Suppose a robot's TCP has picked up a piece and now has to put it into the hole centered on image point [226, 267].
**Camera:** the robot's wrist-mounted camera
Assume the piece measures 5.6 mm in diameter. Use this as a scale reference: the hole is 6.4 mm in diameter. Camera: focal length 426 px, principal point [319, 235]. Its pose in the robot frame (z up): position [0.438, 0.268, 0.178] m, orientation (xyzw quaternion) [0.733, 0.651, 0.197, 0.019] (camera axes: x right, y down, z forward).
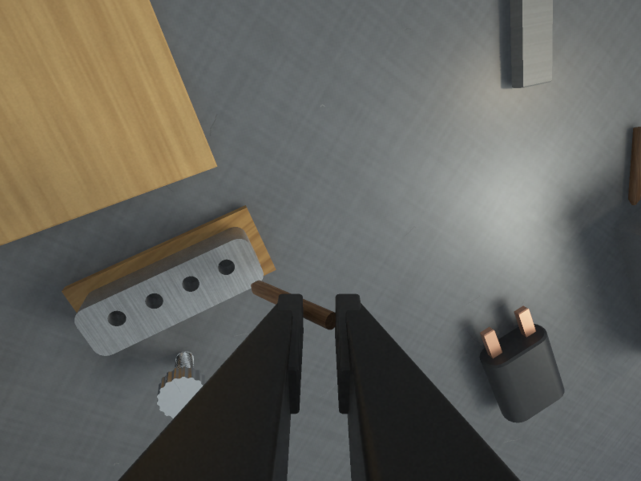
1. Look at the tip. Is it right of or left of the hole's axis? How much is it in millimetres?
7.9 mm right
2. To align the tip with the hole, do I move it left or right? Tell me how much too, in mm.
7.9 mm left
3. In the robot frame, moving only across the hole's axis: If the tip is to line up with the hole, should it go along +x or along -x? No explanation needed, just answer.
-x
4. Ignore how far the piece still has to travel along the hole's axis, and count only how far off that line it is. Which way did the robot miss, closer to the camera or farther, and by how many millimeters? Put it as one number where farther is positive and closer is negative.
+5.9 mm
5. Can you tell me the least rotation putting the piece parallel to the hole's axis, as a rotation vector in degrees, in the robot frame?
[28, 1, 0]
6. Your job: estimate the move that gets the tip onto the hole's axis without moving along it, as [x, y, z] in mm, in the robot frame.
[-5.2, -8.4, 0.0]
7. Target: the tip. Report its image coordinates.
[252, 285]
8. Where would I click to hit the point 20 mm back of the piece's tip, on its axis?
[286, 300]
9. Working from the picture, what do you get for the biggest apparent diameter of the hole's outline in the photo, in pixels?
17
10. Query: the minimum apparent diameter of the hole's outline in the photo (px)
15
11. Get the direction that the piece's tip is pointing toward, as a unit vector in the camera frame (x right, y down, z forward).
[-0.68, -0.17, 0.71]
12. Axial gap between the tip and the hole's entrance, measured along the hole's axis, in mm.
9.3 mm
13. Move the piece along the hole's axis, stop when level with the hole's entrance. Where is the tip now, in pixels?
[250, 276]
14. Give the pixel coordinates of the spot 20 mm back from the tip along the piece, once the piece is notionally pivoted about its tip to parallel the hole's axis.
[260, 309]
